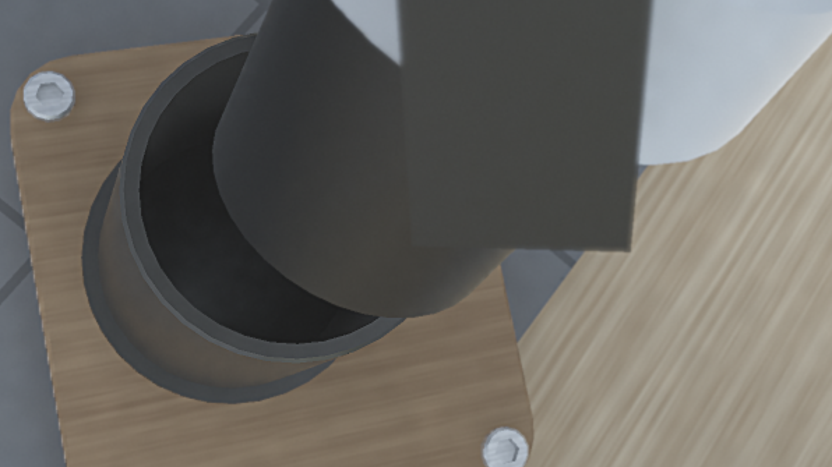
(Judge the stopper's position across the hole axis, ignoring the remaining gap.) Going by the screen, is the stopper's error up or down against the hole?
The error is down on the screen.
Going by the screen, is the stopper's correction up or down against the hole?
The correction is up on the screen.
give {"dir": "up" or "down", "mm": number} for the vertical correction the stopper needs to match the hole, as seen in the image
{"dir": "up", "mm": 4}
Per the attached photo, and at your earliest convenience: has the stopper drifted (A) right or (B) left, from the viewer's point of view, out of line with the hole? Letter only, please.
A
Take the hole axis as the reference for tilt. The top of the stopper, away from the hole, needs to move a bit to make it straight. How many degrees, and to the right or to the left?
13° to the left
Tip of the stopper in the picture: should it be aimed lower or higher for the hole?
higher
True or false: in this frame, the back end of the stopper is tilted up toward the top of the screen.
True
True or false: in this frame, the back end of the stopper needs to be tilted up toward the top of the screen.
False
